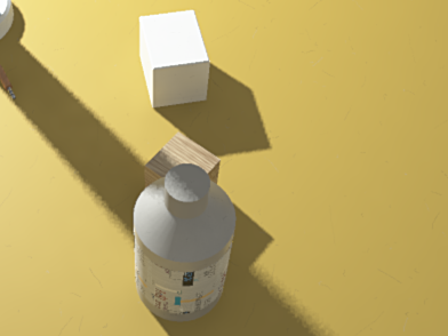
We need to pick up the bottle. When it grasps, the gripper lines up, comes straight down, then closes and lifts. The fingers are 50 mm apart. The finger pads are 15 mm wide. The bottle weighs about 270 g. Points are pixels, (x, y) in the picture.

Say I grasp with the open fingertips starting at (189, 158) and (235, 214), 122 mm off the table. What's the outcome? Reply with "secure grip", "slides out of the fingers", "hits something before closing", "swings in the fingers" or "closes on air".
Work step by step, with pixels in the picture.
Way in: clear.
The fingers overlap it by 16 mm from their tips.
They meet a corner or a slope.
That's too steep for friction to hold.
Answer: slides out of the fingers
